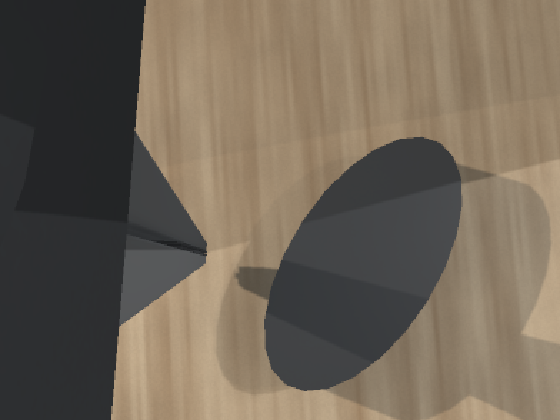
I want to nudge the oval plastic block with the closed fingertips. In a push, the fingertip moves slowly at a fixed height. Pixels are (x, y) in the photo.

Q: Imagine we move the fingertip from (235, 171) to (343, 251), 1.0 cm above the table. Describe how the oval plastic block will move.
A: It slides along with almost no turn.
